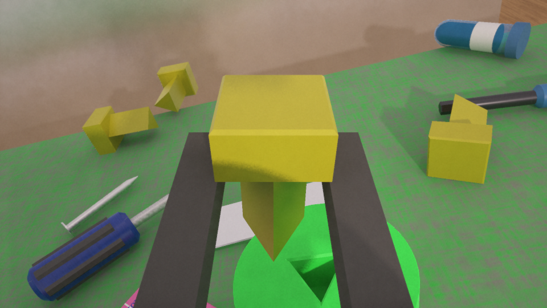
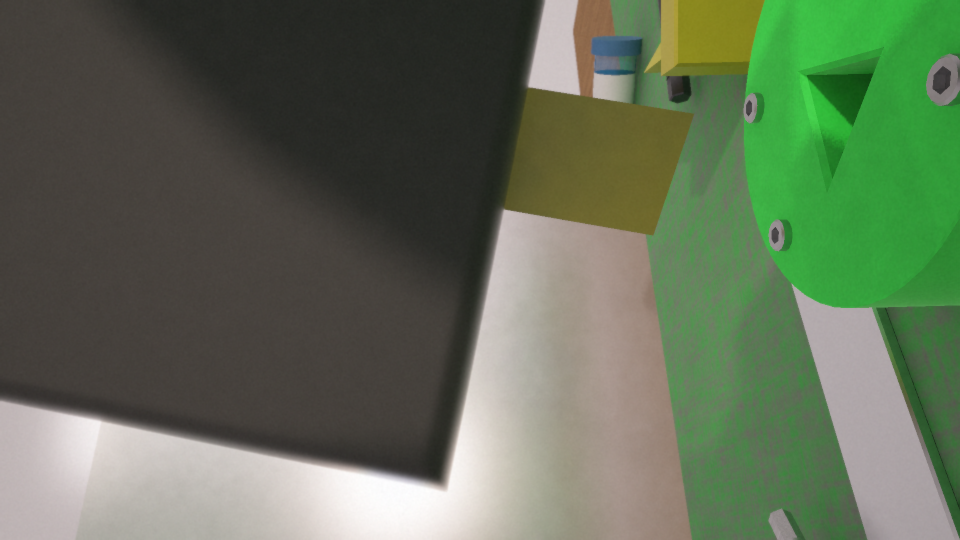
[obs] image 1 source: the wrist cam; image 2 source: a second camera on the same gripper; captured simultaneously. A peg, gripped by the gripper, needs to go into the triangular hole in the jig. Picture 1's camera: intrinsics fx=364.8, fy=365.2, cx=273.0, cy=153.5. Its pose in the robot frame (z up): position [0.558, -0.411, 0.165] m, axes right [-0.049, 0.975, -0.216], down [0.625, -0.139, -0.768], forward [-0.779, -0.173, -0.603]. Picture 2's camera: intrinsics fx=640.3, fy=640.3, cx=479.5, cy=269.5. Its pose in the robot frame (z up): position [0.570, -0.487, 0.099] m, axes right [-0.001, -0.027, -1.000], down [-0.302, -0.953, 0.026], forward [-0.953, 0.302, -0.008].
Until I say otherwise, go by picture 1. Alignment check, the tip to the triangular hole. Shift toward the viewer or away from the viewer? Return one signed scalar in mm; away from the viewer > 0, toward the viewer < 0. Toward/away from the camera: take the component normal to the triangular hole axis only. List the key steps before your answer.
Picture 1: tip at (273, 230), triangular hole at (317, 270)
Picture 2: tip at (669, 158), triangular hole at (832, 105)
Let g be the gap along the axis, d the offset away from picture 1's camera, and s the offset to the right in picture 1
s ≈ -11.9 mm
In picture 1 it looks 16.5 mm out along the axis: 0.56 g + 0.83 d + 0.06 s = 16.5
In picture 2 it looks 23.4 mm out along the axis: 0.88 g + 0.34 d + 0.34 s = 23.4
Solving: g = 31.3 mm, d = -0.4 mm
So: 0.4

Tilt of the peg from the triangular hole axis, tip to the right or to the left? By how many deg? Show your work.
Tip at (273, 230)
50 mm back along its center line: (273, 111)
If it were straight, that would be at (234, 114)
The difference has a component of 38.5 px to the right
At about 3.63 px/mm, that's 38.5 / 3.63 = 10.6 mm
Its rear end leans asin(10.6 / 50) = 12° that way, so its tip points to the left
So: Left, 12°

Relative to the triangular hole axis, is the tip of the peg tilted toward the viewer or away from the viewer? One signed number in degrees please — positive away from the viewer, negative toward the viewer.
2
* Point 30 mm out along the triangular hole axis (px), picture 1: (305, 222)
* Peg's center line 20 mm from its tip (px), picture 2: (552, 139)
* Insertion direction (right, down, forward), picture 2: [1.00, -0.03, 0.01]
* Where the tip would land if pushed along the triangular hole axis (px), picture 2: (856, 154)
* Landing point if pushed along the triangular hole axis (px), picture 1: (290, 280)

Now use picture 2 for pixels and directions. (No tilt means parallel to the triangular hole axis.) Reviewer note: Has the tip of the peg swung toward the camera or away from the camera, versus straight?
The tip has swung 7° toward the camera.
